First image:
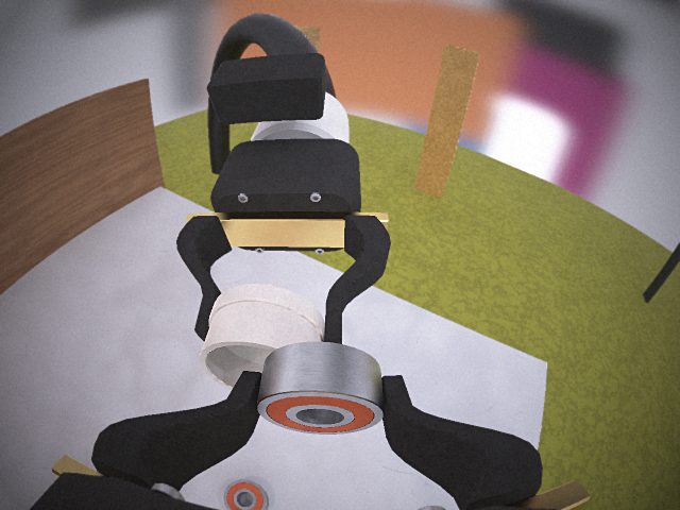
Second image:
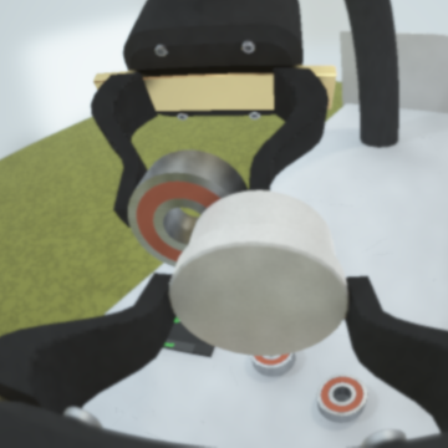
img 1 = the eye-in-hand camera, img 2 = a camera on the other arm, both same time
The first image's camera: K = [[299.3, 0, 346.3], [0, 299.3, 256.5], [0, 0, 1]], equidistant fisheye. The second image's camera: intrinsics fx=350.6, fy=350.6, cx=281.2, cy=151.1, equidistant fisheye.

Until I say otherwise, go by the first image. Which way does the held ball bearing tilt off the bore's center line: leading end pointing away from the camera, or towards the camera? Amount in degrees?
0.0°
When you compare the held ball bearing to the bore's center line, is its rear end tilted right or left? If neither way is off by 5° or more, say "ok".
ok
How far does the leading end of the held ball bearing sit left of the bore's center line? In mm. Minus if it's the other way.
-21.5
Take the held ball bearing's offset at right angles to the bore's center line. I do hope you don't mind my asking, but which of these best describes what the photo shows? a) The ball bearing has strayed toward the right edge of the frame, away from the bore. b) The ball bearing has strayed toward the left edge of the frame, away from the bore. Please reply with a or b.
a
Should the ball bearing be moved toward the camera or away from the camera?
away from the camera
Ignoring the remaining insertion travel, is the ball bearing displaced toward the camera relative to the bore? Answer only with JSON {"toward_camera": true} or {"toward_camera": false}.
{"toward_camera": true}
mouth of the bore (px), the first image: [257, 375]
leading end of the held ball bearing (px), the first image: [322, 373]
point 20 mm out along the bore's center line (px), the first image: [248, 427]
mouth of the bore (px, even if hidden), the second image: [262, 250]
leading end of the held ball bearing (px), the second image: [185, 226]
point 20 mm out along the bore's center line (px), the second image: [264, 213]
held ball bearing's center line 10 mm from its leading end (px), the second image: [192, 208]
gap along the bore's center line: 1.6 mm
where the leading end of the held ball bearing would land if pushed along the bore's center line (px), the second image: [184, 230]
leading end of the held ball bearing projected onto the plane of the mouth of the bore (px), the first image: [322, 369]
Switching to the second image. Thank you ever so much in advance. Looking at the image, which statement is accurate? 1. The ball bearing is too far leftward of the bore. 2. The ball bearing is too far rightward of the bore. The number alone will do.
1
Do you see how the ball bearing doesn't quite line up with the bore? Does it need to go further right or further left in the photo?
It needs to go further right.
